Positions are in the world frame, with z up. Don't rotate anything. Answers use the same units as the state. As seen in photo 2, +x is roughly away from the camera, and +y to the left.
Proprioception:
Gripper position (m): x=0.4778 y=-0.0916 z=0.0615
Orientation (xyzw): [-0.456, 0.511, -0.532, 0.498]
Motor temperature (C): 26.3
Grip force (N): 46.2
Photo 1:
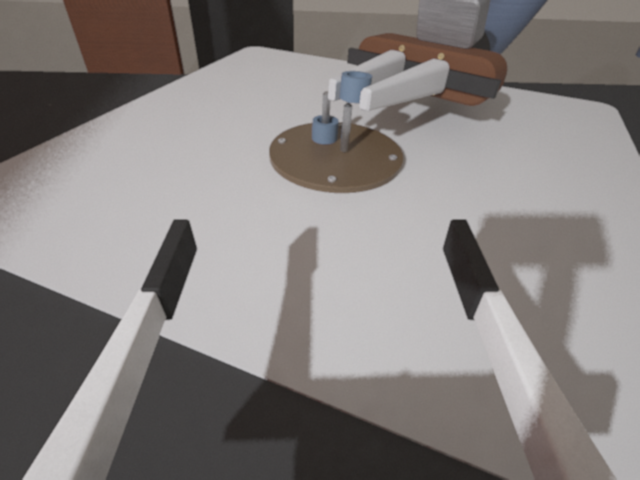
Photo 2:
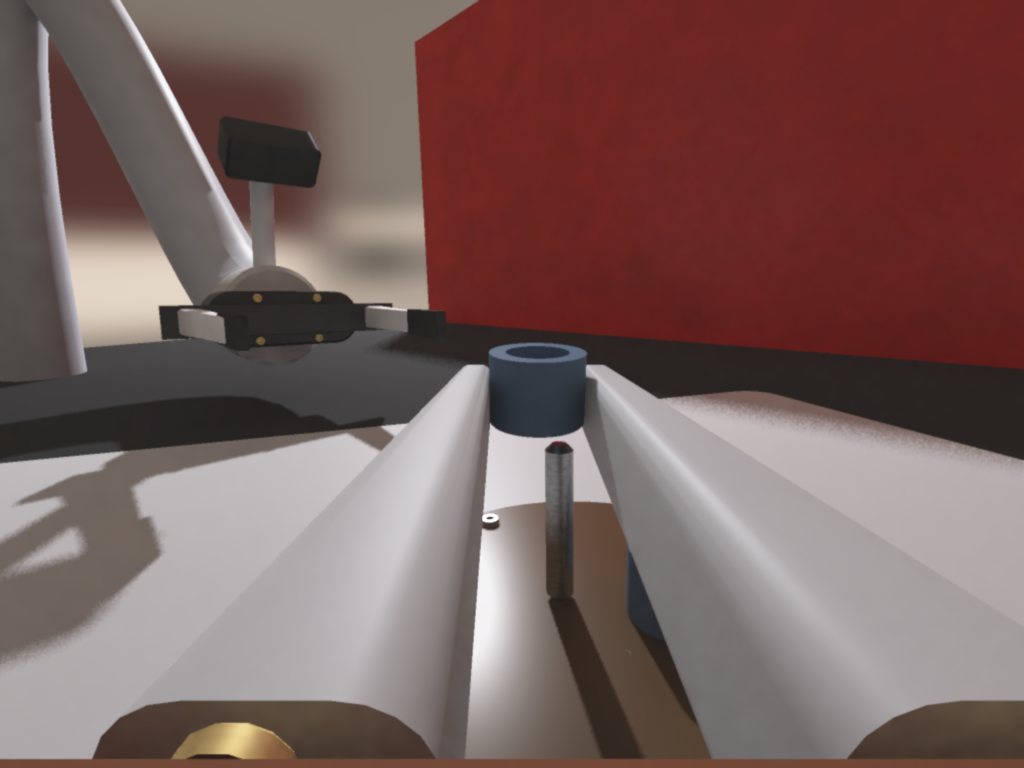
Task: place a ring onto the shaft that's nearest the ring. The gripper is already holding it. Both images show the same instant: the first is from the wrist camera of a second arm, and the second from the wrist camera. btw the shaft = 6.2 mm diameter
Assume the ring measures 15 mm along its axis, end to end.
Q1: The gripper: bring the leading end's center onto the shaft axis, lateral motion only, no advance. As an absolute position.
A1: x=0.4769 y=-0.0963 z=0.0615
